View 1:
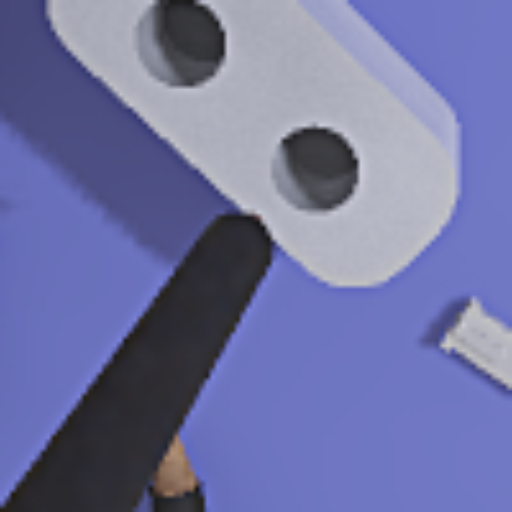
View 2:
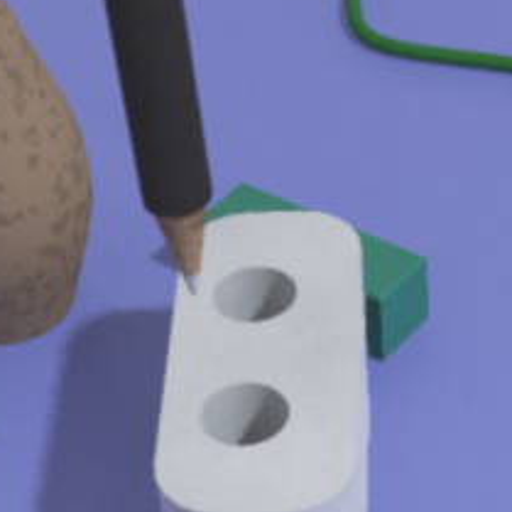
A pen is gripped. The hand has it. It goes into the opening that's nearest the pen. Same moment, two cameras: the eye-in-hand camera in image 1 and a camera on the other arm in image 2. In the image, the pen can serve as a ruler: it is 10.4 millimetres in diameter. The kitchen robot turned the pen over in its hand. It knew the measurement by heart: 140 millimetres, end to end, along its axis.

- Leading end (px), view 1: [258, 215]
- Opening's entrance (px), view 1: [315, 170]
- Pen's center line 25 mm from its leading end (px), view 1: [228, 262]
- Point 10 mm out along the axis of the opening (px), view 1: [309, 184]
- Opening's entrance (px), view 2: [244, 413]
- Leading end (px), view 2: [194, 293]
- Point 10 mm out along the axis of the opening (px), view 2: [239, 367]
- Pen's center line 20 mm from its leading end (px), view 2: [175, 183]
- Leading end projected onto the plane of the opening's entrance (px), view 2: [209, 400]
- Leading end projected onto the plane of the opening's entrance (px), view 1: [275, 181]

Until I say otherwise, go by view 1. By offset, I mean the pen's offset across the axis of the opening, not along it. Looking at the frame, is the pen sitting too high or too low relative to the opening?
Too low

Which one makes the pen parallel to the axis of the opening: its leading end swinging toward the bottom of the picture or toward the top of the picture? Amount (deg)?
0.3° down

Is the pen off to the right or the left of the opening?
It's off to the left.

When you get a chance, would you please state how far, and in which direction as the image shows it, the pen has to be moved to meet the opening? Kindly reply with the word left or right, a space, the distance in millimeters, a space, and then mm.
right 7 mm

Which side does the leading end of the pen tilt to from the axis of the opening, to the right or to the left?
Right

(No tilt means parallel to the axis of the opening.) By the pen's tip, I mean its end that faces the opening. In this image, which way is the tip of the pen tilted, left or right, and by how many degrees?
Right, 2.3 degrees
